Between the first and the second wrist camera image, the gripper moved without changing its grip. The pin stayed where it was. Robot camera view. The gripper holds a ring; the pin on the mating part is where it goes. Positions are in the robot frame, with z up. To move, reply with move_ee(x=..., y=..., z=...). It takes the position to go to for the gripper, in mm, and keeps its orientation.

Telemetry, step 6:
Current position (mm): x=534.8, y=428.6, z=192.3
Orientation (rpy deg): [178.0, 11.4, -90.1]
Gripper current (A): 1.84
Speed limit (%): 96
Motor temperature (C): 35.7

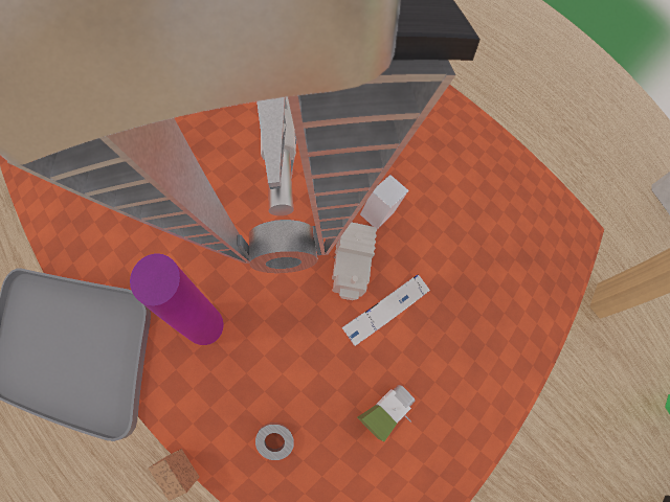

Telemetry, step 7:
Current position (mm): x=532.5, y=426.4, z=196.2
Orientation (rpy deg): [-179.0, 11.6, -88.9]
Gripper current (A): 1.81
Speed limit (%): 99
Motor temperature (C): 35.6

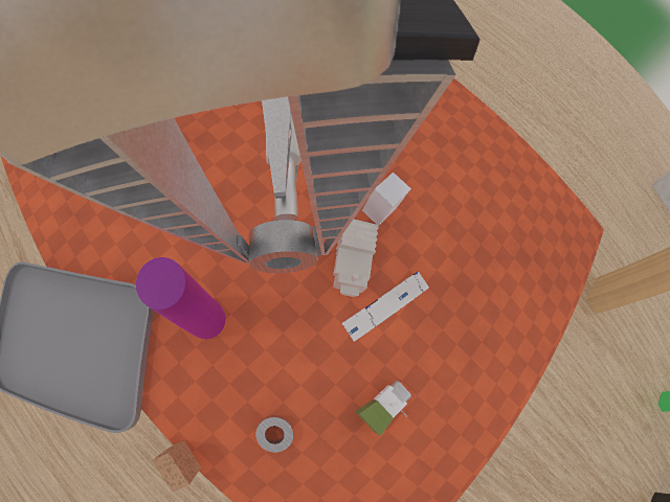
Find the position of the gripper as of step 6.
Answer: x=534.8, y=428.6, z=192.3

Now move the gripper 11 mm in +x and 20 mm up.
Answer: move_ee(x=543.5, y=426.4, z=216.2)
